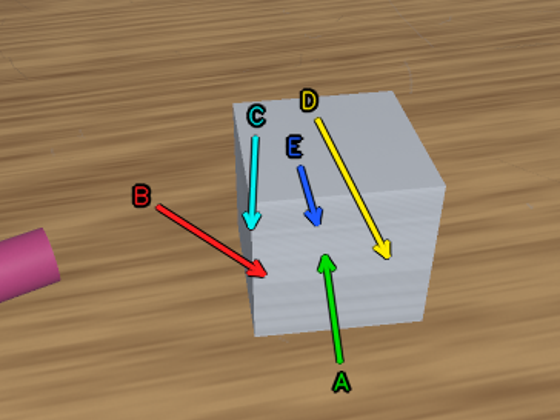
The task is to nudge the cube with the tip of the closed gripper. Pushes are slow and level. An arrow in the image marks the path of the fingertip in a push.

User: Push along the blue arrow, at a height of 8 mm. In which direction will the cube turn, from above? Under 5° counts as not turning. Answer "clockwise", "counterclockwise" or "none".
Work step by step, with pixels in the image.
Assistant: The push goes from [300, 167] to [316, 223].
In the image, it goes mostly down.
The center of mass is at [325, 210]. Projected to the push's height, it's at [323, 248].
The push's line passes through the center of mass.
Pushing down, through the center of mass, slides it with almost no turn.
Answer: none
